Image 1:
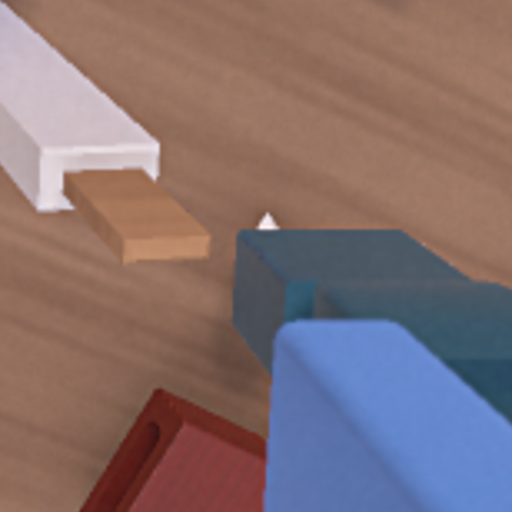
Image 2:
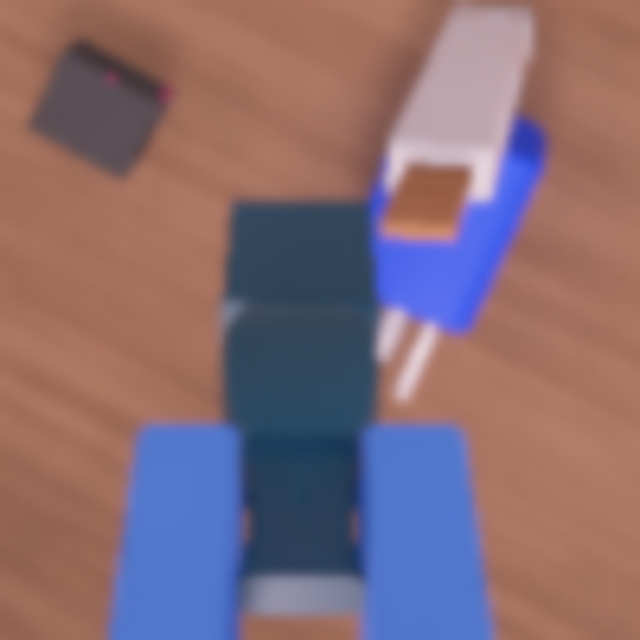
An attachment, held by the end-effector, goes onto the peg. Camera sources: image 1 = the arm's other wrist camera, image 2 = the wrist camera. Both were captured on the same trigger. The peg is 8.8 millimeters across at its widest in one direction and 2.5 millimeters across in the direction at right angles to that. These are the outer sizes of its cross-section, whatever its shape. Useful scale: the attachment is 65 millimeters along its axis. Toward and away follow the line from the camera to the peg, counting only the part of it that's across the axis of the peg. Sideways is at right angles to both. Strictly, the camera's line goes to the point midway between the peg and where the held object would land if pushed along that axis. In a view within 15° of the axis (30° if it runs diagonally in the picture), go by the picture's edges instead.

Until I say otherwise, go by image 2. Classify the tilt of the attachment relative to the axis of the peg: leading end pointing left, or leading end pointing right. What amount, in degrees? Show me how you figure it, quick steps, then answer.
Leading end at [300, 236]
50 mm back along its center line: [300, 492]
If it were straight, that would be at [197, 419]
The difference has a component of 124.9 px right
At about 11.56 px/mm, that's 124.9 / 11.56 = 10.8 mm
Its rear end leans asin(10.8 / 50) = 12° that way, so its leading end points left
Final answer: Left, 12°
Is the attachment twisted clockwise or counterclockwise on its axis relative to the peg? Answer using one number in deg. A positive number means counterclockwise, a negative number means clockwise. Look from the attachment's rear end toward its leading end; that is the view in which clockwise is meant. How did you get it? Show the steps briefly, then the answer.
Across its leading end, its midline runs from [230, 236] to [371, 236]
Matched to the peg, that would run from [230, 236] to [371, 236]
So it's rolled about 0°
Final answer: 0
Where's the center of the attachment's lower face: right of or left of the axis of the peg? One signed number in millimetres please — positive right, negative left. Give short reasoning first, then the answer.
Leading end at [300, 236], peg at [417, 231]
Gap along the axis ≈ 6.9 mm
Pushed straight on, it lands at [311, 217]
Its miss has a component of 102.2 px left
Scale that way ≈ 8.66 px/mm
Offset = 102.2 / 8.66 = 11.8 mm
Final answer: -11.8
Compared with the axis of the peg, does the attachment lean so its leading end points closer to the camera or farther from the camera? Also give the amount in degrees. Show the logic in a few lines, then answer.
Leading end at [300, 236]
50 mm back along its center line: [300, 492]
If it were straight, that would be at [197, 419]
The difference has a component of 30.3 px farther from the camera
At about 10.06 px/mm, that's 30.3 / 10.06 = 3.0 mm
Its rear end leans asin(3.0 / 50) = 3° that way, so its leading end points closer to the camera
Final answer: Closer, 3°
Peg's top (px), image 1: [169, 252]
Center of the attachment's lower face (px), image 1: [316, 278]
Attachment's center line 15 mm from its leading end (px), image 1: [354, 314]
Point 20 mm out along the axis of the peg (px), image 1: [239, 326]
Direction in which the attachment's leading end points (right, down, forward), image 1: [0.00, -0.31, 0.95]
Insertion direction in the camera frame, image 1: [-0.18, -0.43, 0.89]
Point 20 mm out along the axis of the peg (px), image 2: [395, 291]
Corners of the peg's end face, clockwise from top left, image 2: [385, 224], [450, 228], [449, 238], [385, 234]
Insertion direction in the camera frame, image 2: [0.18, -0.32, 0.93]
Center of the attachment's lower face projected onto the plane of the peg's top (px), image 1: [290, 254]
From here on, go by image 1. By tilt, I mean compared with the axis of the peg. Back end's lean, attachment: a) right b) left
b
